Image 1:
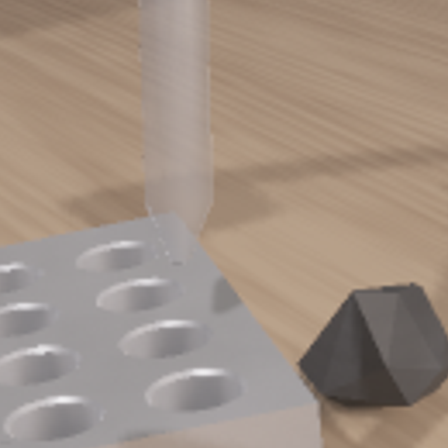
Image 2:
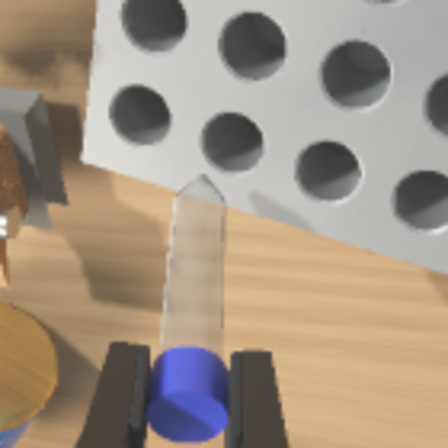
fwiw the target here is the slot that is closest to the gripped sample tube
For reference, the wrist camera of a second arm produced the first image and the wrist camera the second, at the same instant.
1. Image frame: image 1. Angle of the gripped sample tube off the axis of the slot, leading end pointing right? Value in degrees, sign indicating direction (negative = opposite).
-5.5

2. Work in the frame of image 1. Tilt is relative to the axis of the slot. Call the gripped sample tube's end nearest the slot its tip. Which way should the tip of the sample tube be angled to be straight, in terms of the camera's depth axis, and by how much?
Away from the camera, 17.7°

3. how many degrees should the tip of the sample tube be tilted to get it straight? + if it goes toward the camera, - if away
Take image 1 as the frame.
-17.7°

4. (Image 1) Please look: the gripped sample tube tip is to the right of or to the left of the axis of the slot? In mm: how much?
right, 4 mm

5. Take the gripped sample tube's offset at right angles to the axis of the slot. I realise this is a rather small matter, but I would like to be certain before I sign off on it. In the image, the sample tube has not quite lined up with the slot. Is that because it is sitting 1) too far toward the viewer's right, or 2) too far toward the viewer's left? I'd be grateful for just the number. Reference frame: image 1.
1

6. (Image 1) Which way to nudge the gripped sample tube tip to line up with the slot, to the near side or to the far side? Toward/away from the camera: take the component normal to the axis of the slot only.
far side

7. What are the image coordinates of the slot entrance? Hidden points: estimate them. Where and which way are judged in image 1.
(166, 338)

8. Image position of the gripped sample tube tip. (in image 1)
(180, 262)

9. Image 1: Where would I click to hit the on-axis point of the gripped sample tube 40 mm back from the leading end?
(173, 17)

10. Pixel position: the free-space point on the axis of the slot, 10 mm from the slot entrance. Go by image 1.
(158, 284)

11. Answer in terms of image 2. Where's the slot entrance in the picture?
(233, 144)

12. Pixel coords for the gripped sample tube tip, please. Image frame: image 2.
(201, 178)

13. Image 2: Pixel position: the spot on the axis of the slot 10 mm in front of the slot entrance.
(221, 160)

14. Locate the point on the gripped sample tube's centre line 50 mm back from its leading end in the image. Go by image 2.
(191, 341)

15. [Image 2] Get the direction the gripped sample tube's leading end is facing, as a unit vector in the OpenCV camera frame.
[0.02, -0.67, 0.74]

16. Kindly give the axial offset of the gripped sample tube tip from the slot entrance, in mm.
14 mm

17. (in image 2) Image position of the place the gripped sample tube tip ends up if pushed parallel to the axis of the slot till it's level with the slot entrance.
(219, 155)

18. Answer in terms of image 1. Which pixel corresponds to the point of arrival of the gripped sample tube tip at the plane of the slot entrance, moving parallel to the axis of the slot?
(190, 340)
